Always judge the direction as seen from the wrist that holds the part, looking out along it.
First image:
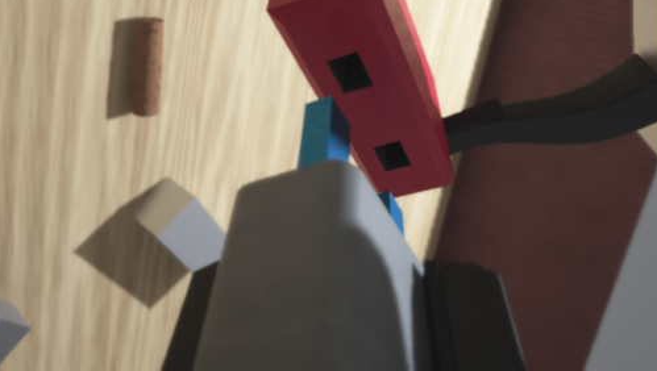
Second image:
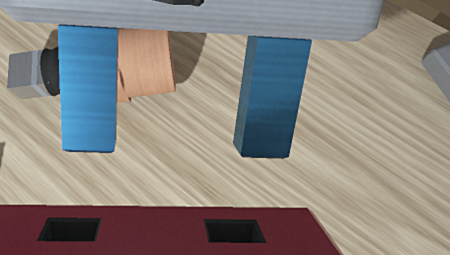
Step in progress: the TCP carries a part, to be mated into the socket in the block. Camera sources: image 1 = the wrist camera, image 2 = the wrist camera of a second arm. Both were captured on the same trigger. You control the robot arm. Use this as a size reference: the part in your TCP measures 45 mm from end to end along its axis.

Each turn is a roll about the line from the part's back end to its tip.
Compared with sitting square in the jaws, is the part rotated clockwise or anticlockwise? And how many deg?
24.1° anticlockwise
